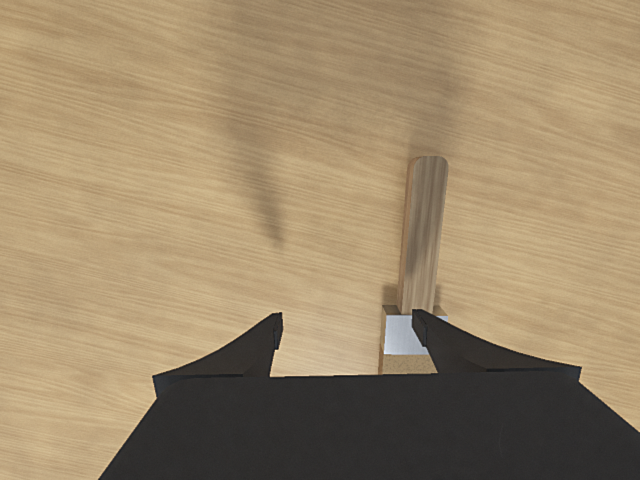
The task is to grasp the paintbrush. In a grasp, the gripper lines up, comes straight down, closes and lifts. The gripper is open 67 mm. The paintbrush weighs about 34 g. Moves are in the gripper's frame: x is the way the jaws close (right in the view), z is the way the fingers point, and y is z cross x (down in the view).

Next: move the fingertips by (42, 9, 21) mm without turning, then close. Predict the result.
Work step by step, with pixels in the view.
Open fingertips: (358, 314) and (470, 311)
Their height above the table: 9 mm
Way in: clear.
The fingers overlap it by 4 mm from their tips.
Width at the pads: 35 mm
Once gripped, the pads press on it head-on.
Weight: about 34 g
Center of mass: (413, 312), 0 mm horizontally from the middle of where it's gripped
The pads can hold that.
Answer: It's held firmly, and lifts cleanly.
